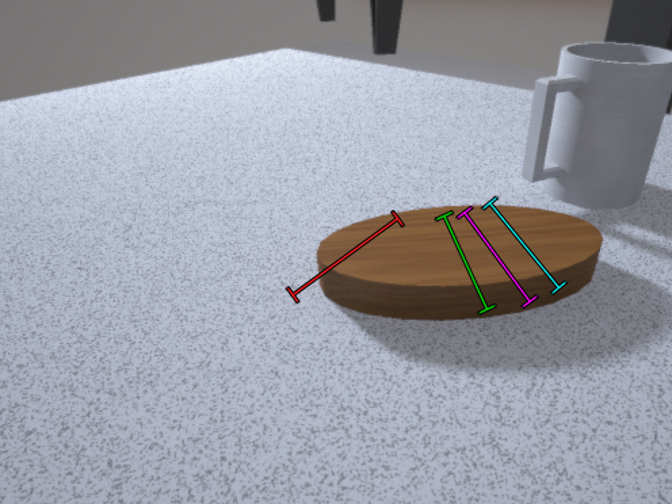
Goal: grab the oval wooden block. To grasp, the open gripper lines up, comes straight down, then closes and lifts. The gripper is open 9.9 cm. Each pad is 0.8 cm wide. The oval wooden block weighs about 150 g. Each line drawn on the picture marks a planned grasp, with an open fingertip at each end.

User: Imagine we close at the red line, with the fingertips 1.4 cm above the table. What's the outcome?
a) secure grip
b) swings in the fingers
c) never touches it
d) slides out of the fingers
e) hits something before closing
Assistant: d
